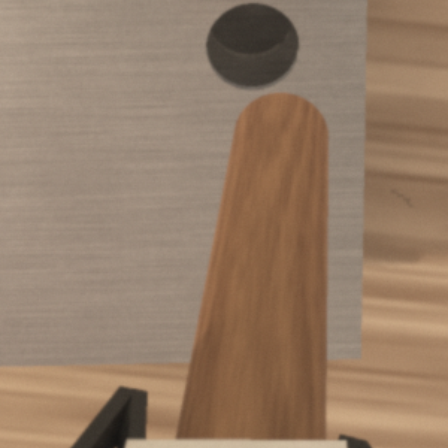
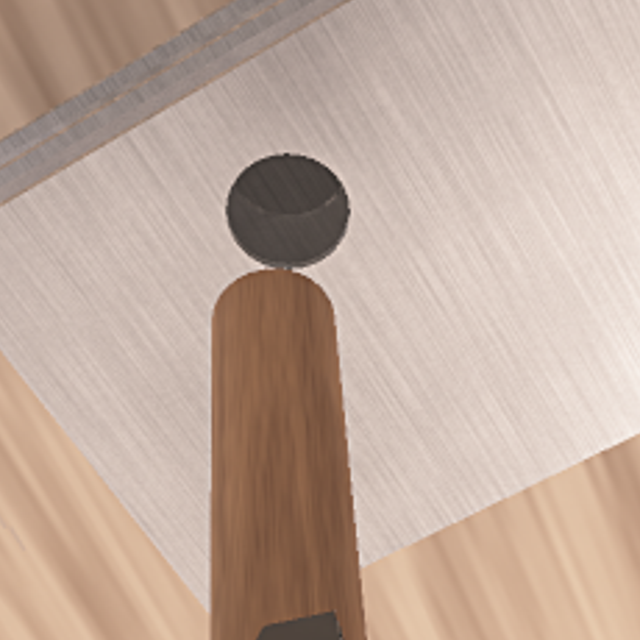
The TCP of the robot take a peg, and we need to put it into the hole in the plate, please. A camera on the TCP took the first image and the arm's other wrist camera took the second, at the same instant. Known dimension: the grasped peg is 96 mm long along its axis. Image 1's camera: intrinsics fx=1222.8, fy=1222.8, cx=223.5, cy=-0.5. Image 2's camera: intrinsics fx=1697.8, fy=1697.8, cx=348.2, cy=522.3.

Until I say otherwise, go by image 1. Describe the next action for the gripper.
Swing the peg's tail end 5° to the right, pivoting on its tip. Move the peg 3 mm to the left. Then guide it straight in.
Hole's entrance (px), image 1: (252, 47)
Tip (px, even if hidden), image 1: (281, 132)
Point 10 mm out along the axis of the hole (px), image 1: (254, 67)
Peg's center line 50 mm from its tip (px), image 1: (263, 315)
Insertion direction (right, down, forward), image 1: [-0.01, -0.31, 0.95]
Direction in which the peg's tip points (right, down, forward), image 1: [0.09, -0.30, 0.95]
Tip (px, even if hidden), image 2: (273, 315)
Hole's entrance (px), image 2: (287, 212)
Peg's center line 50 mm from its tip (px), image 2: (286, 603)
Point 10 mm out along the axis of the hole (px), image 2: (287, 244)
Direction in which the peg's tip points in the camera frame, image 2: [-0.06, -0.63, 0.78]
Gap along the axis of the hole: 36 mm
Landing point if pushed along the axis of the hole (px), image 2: (276, 191)
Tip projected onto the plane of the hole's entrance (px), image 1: (271, 48)
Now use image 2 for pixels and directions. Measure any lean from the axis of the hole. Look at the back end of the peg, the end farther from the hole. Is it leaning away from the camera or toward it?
Away
